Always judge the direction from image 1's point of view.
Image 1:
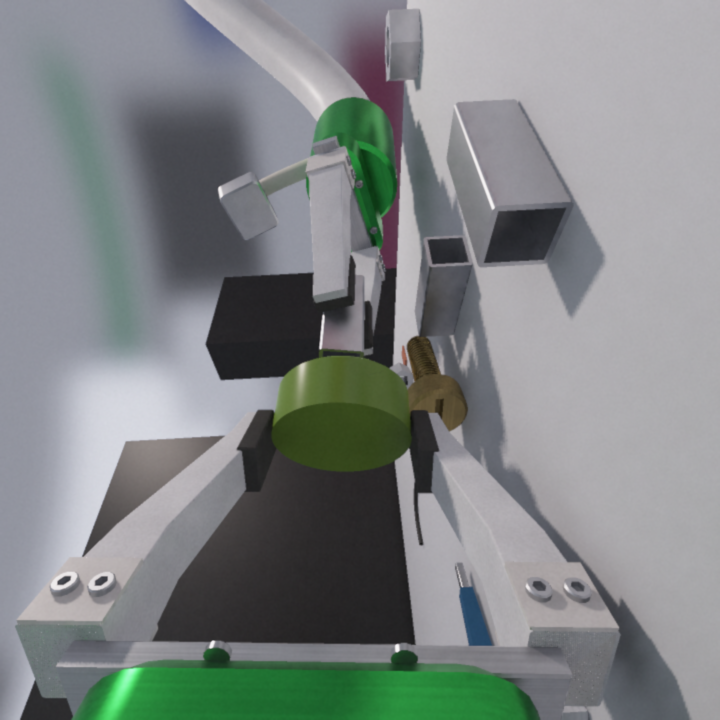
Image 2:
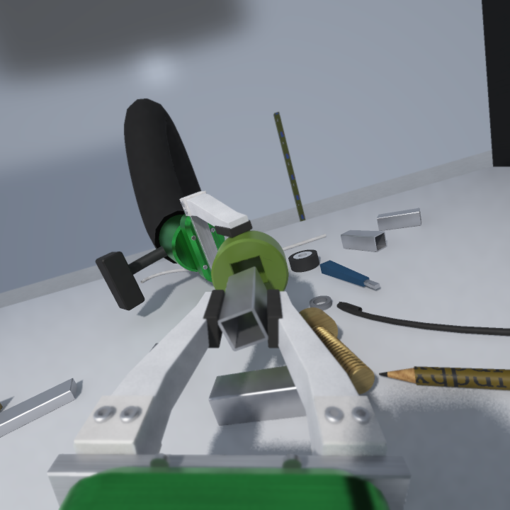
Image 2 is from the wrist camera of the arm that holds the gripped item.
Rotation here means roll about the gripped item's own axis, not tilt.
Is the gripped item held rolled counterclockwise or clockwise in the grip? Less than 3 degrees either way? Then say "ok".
Clockwise
